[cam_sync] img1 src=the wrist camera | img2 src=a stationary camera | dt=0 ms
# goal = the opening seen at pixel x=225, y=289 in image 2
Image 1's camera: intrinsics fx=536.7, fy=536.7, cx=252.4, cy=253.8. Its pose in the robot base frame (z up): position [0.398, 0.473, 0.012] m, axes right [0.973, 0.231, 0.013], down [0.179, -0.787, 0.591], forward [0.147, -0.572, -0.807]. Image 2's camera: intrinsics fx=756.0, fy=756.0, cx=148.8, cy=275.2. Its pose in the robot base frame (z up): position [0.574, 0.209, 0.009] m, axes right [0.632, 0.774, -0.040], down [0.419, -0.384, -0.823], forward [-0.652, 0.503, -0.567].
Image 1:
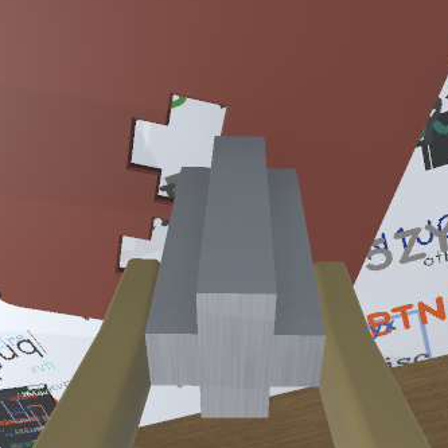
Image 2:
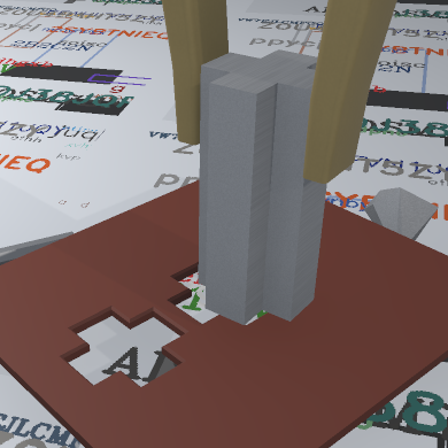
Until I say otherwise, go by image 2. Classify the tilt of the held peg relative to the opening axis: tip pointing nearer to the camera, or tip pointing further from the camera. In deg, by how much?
nearer, 1.2 degrees

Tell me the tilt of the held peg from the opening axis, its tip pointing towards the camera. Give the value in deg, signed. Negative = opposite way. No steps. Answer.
1.2

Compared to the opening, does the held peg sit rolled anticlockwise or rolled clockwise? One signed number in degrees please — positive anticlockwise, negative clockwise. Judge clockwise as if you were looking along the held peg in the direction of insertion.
11.6

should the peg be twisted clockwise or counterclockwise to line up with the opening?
clockwise

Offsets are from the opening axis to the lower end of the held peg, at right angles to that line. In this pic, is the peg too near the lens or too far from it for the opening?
Too near

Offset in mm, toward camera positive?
15.7 mm

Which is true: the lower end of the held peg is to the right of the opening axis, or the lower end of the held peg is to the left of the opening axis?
right

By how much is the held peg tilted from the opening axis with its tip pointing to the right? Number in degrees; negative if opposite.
-0.7
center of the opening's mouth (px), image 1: (189, 156)
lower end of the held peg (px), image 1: (238, 189)
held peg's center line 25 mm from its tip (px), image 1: (237, 225)
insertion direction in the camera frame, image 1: [-0.01, -0.59, 0.81]
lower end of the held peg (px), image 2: (254, 291)
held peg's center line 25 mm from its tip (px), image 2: (258, 233)
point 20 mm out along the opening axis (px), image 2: (226, 247)
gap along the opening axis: 10.8 mm
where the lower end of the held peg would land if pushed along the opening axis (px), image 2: (253, 314)
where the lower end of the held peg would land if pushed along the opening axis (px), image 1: (238, 175)

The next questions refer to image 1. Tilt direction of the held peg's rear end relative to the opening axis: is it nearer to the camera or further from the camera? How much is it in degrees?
nearer, 1.4 degrees

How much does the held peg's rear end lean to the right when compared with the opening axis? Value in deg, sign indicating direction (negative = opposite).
-0.2

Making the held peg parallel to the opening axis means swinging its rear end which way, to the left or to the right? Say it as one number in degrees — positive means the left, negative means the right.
-0.2
